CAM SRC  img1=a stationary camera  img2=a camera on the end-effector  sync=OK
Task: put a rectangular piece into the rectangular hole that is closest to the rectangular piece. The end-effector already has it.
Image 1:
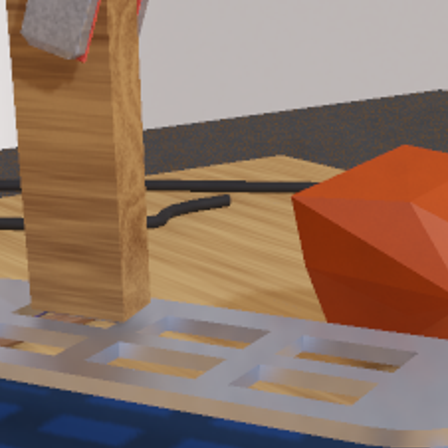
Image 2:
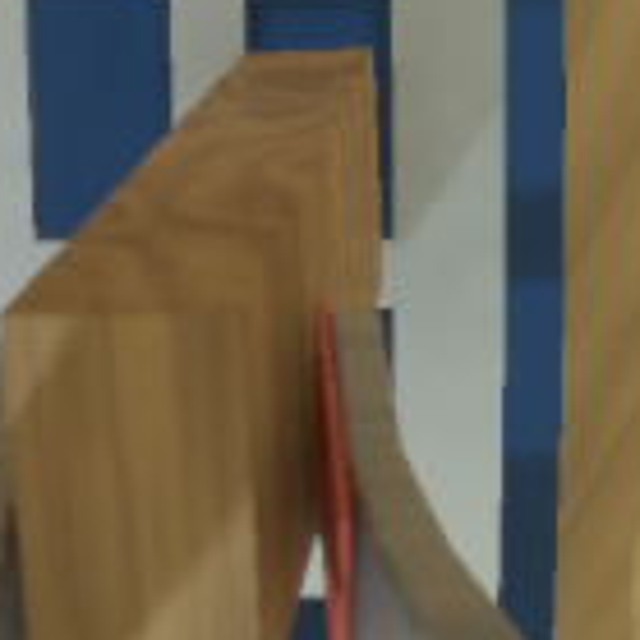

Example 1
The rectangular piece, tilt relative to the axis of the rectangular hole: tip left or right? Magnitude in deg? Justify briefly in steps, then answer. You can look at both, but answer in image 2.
Tip at x=313, y=169
50 mm back along its center line: x=244, y=309
If it were straight, that would be at x=303, y=307
The difference has a component of 58.9 px left
At about 12.48 px/mm, that's 58.9 / 12.48 = 4.7 mm
Its rear end leans asin(4.7 / 50) = 5° that way, so its tip points right
So: Right, 5°
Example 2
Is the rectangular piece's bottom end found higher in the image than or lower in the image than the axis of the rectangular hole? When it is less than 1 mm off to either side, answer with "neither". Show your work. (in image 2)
Tip at x=313, y=169, rectangular hole at x=319, y=116
Gap along the axis ≈ 2.6 mm
Pushed straight in, it lands at x=314, y=163
Its miss has a component of 47.9 px down in the image
Scale that way ≈ 8.89 px/mm
Offset = 47.9 / 8.89 = 5.4 mm
So: Lower
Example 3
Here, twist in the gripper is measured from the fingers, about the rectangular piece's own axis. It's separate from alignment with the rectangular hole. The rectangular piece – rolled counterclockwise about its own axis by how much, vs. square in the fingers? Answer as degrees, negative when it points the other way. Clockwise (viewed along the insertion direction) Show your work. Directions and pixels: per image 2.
Across its tip, its midline runs from x=249, y=170 to x=378, y=167
Square in the fingers, that would run from x=249, y=168 to x=378, y=169
So it's rolled about 2° counterclockwise
So: 2
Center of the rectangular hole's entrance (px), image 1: x=73, y=312
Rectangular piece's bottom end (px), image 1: x=90, y=305
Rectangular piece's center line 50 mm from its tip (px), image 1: x=77, y=105
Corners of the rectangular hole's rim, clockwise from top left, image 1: x=9, y=313, x=43, y=297, x=138, y=311, x=106, y=328
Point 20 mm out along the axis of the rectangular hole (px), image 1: x=72, y=233
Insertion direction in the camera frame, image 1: [0.03, 0.92, 0.38]
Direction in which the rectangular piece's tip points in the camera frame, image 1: [0.08, 0.89, 0.45]
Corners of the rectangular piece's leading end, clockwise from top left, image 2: x=243, y=53, x=372, y=48, x=382, y=282, x=256, y=284
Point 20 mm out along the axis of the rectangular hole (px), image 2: x=316, y=155
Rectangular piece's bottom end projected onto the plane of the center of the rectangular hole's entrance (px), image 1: x=90, y=315
